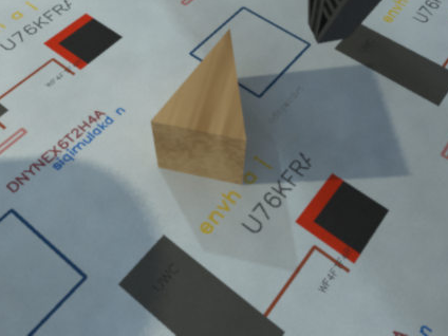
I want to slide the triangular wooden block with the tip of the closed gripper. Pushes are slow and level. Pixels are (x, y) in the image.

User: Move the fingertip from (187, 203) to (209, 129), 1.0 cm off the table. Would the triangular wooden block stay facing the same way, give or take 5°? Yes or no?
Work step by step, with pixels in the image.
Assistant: In the image, it goes mostly up.
The center of mass is at (209, 118). Projected to the push's height, it's at (209, 128).
The push's line passes through the center of mass.
Pushing up, through the center of mass, slides it with almost no turn.
Answer: Yes
